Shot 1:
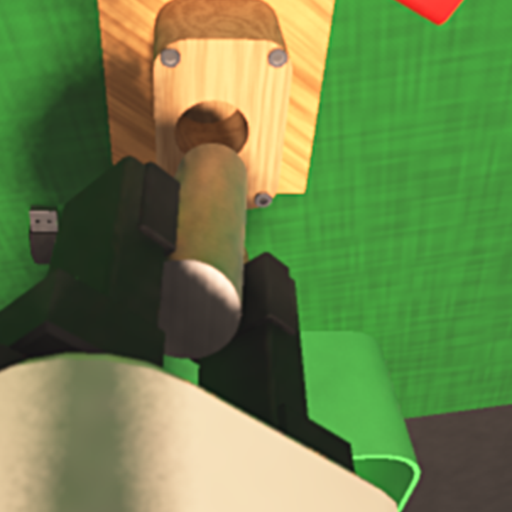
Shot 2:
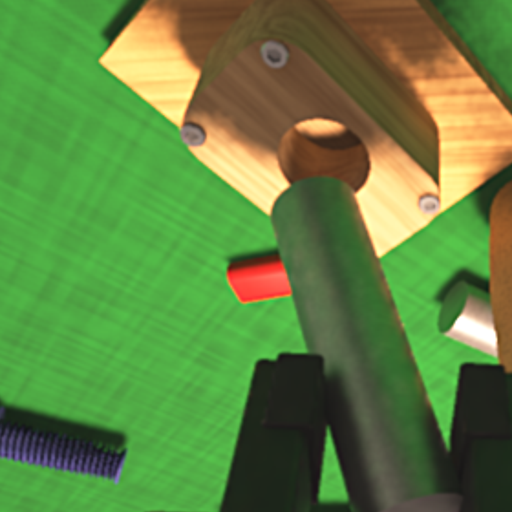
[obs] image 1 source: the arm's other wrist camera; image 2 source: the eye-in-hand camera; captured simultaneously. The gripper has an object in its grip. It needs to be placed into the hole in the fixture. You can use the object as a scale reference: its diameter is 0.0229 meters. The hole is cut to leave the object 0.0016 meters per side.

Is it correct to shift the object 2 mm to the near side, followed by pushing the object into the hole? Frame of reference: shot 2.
Not yet. That move goes the wrong way. Tilt the object's rear end 20° left and 5° to the near side, pivoting on its tip. Shift the object 2 mm to the far side. Then slide it straight in.
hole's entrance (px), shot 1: x=211, y=133
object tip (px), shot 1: x=212, y=178
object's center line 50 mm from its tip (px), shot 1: x=199, y=239
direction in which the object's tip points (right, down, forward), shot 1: [0.05, -0.40, 0.92]
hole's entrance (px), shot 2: x=324, y=162
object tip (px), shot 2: x=314, y=211
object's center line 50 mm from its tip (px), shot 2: x=365, y=370
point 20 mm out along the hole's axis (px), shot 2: x=316, y=207
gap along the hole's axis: 24 mm
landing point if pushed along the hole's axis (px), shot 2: x=323, y=157
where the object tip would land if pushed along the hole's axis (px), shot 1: x=208, y=136
